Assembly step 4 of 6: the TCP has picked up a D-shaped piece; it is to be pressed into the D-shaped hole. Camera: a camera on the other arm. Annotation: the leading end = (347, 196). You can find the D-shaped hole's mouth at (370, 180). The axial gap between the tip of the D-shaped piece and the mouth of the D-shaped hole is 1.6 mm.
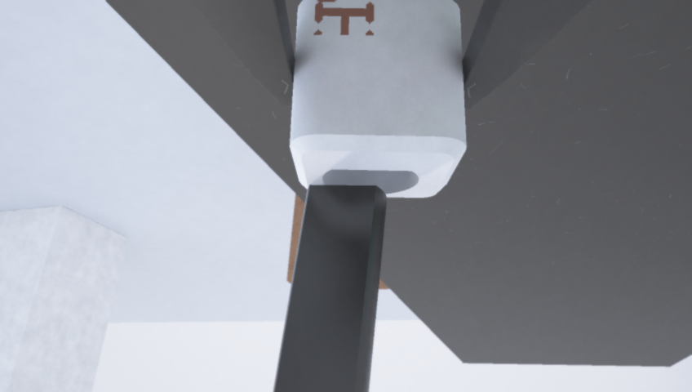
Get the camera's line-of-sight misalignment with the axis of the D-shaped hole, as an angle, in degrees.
71°
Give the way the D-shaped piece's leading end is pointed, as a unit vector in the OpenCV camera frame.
[0.12, -0.89, 0.45]
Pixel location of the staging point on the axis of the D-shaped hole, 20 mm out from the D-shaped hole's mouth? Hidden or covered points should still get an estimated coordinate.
(369, 266)
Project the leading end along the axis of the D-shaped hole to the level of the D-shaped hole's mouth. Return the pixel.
(347, 189)
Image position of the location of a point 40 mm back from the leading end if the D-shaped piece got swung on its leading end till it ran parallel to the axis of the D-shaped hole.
(343, 369)
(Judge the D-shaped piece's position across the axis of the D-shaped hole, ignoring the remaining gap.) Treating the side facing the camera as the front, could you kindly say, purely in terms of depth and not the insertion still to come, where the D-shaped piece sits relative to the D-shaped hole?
Behind it
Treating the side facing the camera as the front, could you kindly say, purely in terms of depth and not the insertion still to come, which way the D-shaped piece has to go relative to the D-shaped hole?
Toward the front
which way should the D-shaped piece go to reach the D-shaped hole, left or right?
right
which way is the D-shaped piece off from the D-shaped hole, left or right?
left
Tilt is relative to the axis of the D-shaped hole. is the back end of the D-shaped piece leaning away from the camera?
no
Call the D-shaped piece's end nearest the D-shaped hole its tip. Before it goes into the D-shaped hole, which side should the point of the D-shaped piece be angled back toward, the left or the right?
It should be angled back toward the left.
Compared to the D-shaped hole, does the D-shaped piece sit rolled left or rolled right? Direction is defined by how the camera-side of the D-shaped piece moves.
left
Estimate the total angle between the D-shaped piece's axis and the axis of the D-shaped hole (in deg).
11°
